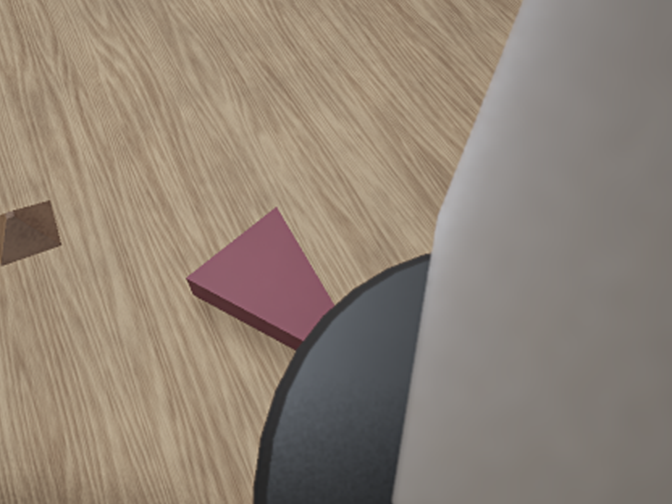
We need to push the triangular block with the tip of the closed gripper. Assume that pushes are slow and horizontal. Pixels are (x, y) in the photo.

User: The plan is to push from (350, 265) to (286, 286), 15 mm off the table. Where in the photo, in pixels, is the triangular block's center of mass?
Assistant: (277, 292)

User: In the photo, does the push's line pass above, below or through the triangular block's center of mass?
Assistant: Through it

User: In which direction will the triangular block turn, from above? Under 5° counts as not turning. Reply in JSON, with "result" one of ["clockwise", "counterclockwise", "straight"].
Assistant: {"result": "straight"}
